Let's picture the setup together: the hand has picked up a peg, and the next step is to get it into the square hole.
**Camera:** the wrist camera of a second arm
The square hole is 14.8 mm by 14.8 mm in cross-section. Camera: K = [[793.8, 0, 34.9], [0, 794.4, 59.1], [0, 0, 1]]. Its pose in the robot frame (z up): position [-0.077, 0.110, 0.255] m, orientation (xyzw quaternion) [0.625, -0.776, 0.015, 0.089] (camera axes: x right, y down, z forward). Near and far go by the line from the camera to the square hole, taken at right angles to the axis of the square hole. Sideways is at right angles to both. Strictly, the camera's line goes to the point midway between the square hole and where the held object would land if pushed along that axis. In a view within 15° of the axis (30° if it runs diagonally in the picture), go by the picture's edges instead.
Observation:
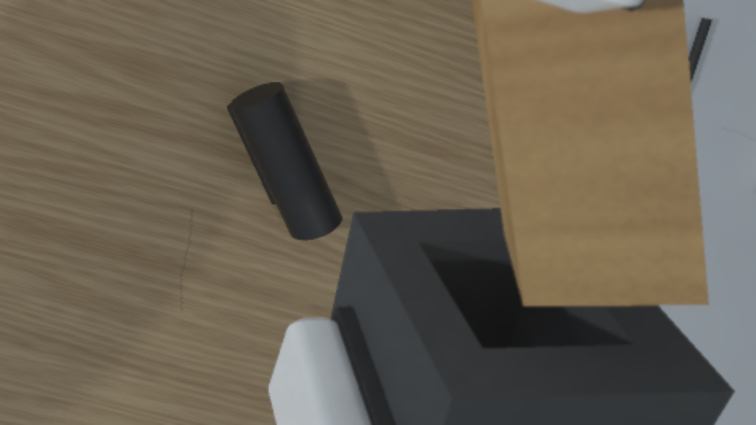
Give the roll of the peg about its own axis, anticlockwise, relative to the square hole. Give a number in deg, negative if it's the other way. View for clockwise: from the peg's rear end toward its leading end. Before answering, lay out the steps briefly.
Across its leading end, its midline runs from [513, 267] to [682, 264]
Matched to the square hole, that would run from [522, 280] to [668, 251]
So it's rolled about 21° clockwise
So: -21

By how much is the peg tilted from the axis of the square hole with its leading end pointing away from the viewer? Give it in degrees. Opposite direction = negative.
-5

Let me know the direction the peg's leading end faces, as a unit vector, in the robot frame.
[-1.00, -0.06, -0.08]

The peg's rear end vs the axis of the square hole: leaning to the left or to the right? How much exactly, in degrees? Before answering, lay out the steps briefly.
Leading end at [594, 265]
20 mm back along its center line: [572, 75]
If it were straight, that would be at [668, 95]
The difference has a component of 97.1 px to the left
At about 13.57 px/mm, that's 97.1 / 13.57 = 7.2 mm
Its rear end leans asin(7.2 / 20) = 21° that way, so its leading end points to the right
So: 21° left

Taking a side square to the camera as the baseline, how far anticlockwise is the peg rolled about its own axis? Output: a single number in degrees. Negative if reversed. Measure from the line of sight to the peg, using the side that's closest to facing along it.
8

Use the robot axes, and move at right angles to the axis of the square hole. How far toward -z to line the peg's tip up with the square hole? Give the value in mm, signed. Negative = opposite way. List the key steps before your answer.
Move to the right ≈ -5.2 mm, along [-0.38, -0.59, 0.71]
Move away from the viewer ≈ -1.1 mm, along [0.18, -0.81, -0.57]
z: -5.2 × 0.71 + -1.1 × -0.57 = -3.1 mm
So: 3.1

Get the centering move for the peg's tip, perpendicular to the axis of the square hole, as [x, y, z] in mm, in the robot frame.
[1.8, 3.9, -3.1]

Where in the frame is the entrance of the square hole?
[518, 289]

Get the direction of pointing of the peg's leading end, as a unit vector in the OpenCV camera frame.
[0.25, 0.95, 0.20]

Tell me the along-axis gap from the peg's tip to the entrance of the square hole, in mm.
5.7

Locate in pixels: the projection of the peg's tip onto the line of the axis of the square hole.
[533, 248]

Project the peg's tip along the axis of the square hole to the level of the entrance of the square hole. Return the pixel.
[577, 307]
